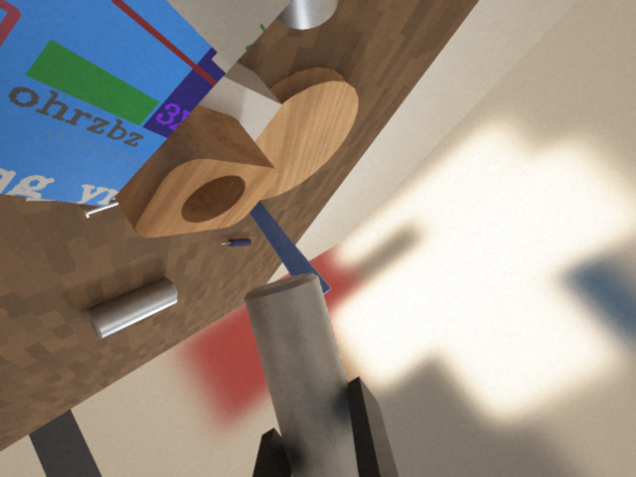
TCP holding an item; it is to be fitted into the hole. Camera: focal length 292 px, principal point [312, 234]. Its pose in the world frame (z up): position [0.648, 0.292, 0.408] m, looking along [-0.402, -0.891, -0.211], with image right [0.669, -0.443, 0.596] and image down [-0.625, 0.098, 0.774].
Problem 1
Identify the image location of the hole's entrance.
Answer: [215, 200]
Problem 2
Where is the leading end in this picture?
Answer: [280, 282]
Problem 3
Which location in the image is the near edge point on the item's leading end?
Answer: [279, 285]
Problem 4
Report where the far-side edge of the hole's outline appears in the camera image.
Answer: [224, 212]
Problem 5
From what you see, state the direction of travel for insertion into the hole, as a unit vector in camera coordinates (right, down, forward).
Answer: [-0.60, -0.77, 0.21]
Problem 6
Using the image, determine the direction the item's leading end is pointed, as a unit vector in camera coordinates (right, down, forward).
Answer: [-0.28, -0.96, 0.04]
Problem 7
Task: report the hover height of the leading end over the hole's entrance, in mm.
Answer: 49
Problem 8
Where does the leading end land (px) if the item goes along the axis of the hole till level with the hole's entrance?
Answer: [217, 194]
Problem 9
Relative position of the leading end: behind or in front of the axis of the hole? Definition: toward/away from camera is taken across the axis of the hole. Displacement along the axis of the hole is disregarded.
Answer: In front
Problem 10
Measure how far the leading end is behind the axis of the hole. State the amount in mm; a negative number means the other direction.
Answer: -4
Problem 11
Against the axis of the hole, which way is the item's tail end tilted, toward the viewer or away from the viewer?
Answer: Away
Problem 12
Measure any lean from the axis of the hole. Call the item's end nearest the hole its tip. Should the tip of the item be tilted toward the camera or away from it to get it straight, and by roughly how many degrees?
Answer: Away from the camera, 14°
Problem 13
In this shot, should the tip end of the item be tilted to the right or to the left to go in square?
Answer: It should be tilted to the left.
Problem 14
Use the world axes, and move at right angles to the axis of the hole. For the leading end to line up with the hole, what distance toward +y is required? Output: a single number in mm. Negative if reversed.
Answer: -1
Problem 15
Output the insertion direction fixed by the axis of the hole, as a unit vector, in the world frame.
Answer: [0.00, 0.00, -1.00]
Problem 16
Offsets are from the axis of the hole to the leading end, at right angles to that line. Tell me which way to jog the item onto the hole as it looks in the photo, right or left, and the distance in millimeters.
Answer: Left, 2 millimeters
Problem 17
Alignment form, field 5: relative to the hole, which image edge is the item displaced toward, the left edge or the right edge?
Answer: Right edge
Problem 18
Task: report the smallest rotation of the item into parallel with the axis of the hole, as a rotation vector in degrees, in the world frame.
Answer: [1, 24, 0]
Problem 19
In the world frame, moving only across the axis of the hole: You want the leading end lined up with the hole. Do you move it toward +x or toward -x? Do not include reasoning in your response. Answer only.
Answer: -x
